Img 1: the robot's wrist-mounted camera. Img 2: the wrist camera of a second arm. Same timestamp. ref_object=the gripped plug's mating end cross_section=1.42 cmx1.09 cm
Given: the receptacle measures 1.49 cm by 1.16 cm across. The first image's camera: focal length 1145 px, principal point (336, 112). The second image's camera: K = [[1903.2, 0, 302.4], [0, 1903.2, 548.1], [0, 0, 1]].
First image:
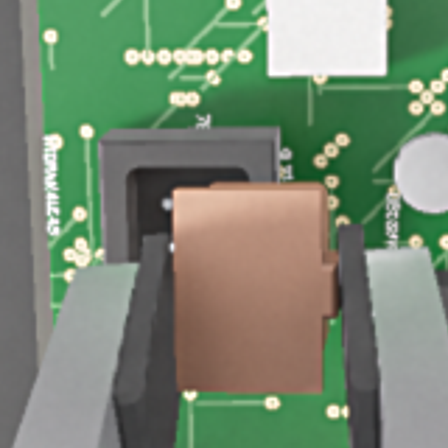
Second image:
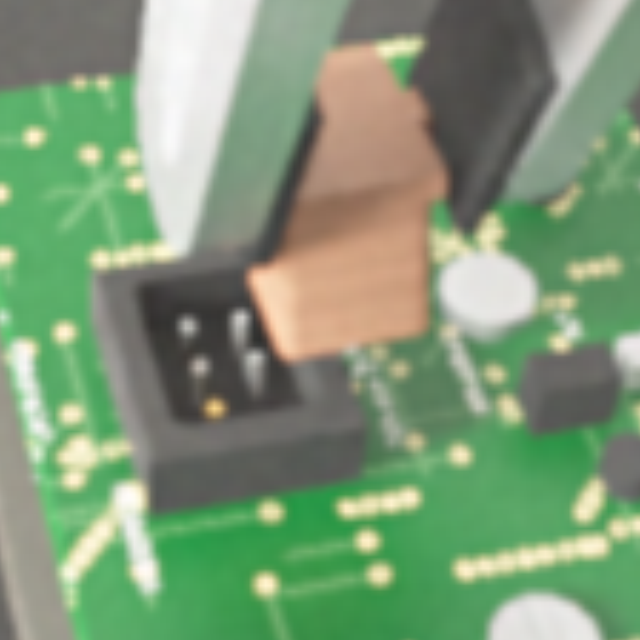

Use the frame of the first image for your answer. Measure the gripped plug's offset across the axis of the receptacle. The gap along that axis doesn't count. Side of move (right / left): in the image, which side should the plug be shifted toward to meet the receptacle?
Left

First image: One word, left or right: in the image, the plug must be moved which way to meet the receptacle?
left

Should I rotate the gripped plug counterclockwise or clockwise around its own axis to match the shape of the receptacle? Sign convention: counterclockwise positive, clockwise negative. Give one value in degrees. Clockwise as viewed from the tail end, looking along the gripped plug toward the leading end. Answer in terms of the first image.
0

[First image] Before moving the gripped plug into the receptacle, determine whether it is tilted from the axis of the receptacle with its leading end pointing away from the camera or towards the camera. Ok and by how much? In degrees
Away, 6°

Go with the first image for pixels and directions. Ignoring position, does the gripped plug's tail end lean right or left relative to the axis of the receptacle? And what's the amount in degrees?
Left, 5°
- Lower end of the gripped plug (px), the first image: (268, 261)
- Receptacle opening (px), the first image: (189, 244)
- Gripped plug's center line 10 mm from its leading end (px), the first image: (254, 281)
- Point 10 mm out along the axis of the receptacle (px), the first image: (174, 275)
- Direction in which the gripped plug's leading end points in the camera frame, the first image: [0.05, -0.03, 1.00]
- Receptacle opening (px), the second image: (226, 341)
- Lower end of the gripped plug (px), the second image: (331, 286)
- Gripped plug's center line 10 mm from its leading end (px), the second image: (330, 175)
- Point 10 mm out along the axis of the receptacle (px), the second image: (231, 244)
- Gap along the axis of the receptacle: 4.6 mm
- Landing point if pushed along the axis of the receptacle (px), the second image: (326, 329)
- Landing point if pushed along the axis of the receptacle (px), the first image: (271, 247)

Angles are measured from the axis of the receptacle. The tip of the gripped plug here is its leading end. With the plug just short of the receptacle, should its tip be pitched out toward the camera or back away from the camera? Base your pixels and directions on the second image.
Back away from the camera

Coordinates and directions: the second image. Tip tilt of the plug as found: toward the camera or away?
As found, the tip is tilted 6° toward the camera.
